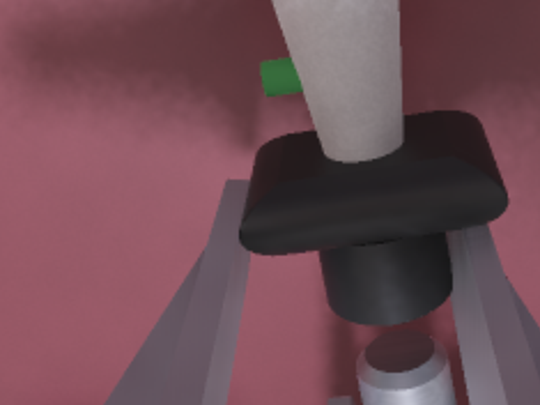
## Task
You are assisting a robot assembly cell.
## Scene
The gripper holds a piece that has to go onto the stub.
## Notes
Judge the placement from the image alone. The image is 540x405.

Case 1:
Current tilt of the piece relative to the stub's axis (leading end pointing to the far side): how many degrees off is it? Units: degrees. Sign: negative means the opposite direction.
0
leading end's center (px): [390, 289]
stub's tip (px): [399, 350]
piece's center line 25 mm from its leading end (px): [366, 160]
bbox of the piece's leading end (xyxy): [327, 256, 454, 326]
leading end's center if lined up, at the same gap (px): [388, 290]
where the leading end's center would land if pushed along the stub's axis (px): [401, 349]
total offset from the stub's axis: 0.0004 m
